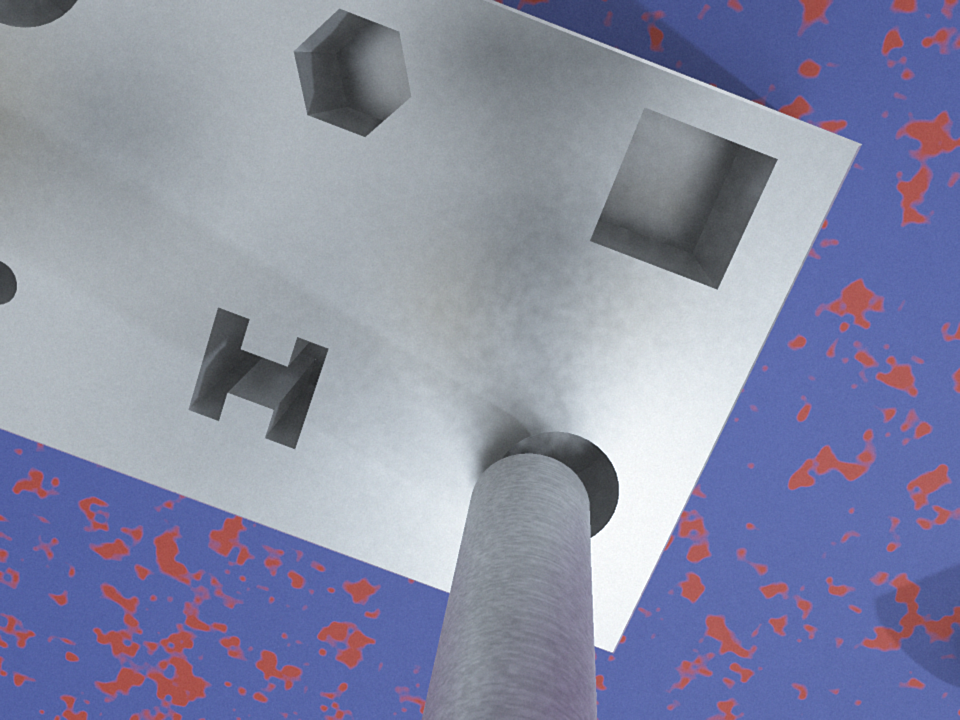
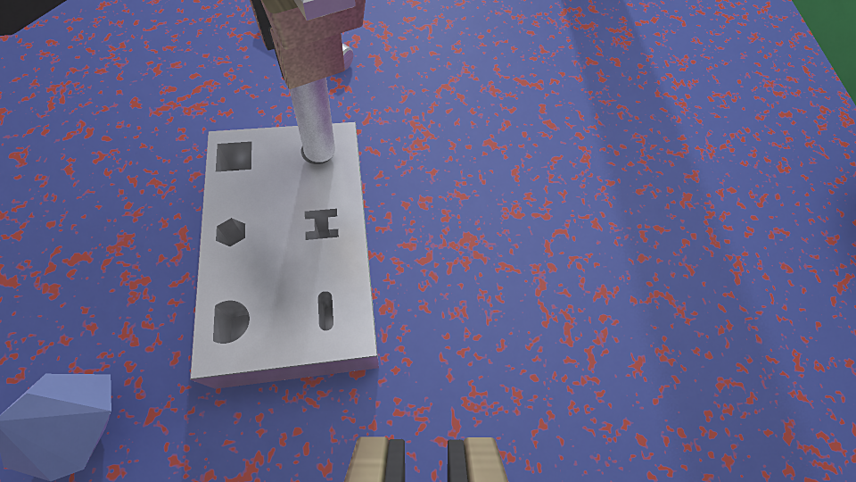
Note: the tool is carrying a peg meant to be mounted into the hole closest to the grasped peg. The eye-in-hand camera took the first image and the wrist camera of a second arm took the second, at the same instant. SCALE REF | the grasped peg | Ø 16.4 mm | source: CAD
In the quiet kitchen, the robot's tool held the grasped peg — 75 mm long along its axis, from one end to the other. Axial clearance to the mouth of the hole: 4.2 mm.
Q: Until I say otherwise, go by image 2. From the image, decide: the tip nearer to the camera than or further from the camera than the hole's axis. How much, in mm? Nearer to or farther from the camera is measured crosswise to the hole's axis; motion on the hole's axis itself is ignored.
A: Nearer, 3.4 mm
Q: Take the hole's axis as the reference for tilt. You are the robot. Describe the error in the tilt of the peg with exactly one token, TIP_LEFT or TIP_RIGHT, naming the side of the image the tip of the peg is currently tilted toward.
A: TIP_LEFT
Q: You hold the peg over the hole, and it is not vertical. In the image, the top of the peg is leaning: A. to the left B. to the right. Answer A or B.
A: B
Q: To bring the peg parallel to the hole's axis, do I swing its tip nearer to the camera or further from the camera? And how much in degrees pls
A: Nearer, 1°
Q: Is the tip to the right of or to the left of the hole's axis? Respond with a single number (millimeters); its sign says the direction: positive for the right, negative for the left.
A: 1.0
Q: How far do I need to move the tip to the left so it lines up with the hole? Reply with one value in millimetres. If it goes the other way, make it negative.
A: 1.0
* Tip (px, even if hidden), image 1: (529,504)
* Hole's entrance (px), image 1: (555,490)
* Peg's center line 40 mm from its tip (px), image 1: (512,690)
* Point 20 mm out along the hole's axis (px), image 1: (555,560)
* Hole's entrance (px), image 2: (317,150)
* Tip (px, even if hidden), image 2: (319,150)
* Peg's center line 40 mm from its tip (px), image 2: (310,98)
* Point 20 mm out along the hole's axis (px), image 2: (312,126)
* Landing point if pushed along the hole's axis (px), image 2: (320,155)
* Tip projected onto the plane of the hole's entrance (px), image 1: (530,491)
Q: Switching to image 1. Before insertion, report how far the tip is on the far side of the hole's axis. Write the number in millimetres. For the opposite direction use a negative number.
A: 0.3
